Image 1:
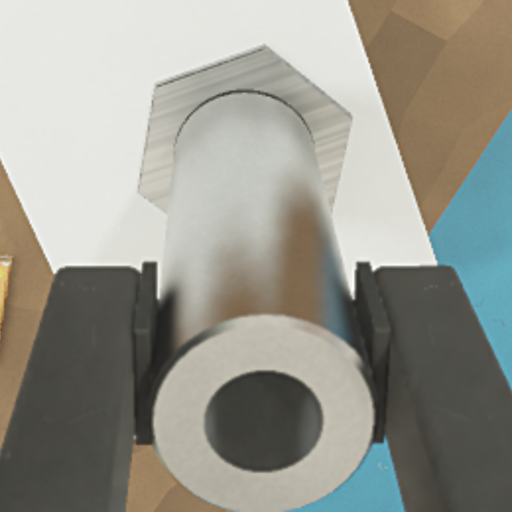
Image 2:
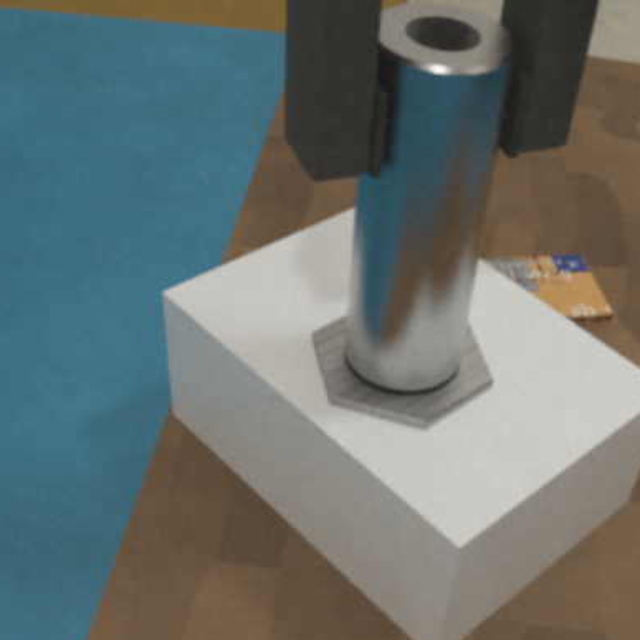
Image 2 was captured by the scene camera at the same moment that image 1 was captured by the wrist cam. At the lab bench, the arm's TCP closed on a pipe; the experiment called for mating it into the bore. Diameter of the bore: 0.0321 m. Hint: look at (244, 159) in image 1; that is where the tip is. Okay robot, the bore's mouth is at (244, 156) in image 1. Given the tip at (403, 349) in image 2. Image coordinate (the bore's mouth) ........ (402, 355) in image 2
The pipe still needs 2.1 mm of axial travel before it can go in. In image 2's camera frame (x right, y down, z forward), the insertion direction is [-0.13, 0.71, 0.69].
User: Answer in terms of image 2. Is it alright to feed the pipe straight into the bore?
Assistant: Yes. It's lined up and straight, so push it straight in.
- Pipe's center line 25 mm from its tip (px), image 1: (247, 209)
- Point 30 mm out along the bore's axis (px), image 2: (413, 267)
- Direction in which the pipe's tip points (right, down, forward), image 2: [-0.13, 0.71, 0.69]
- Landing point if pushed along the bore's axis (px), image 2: (402, 355)
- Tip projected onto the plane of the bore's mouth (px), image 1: (244, 156)
